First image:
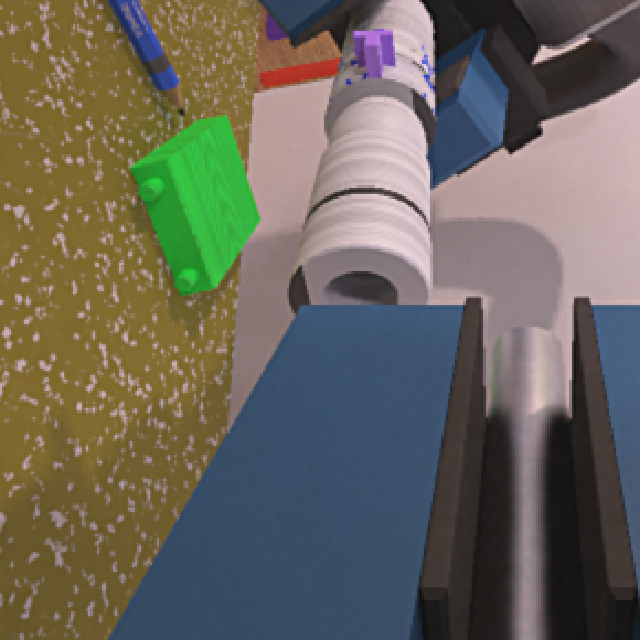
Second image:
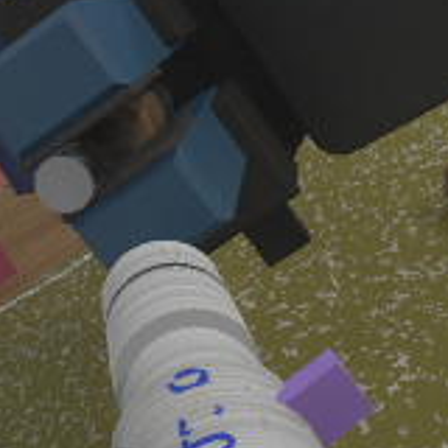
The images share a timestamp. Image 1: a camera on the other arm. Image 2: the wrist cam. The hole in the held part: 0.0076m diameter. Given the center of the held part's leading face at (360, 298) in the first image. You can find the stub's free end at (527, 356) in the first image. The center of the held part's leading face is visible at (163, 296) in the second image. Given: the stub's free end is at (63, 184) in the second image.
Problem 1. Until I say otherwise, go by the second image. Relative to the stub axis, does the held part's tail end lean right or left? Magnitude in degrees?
right, 14.9 degrees

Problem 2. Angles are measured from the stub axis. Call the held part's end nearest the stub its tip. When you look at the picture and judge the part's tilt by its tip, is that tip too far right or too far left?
The tip is too far left.

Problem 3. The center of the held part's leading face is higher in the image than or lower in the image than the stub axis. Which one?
lower

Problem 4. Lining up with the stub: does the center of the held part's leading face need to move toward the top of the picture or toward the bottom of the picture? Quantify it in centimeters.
up, 1.2 cm
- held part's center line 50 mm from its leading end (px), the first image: (386, 79)
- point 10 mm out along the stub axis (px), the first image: (527, 298)
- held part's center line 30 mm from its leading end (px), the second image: (202, 419)
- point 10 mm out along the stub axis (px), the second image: (40, 208)
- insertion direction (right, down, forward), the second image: [-0.02, -0.33, 0.94]
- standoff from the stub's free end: 0.5 cm
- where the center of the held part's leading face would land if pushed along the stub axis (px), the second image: (169, 279)
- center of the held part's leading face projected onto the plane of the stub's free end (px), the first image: (346, 331)
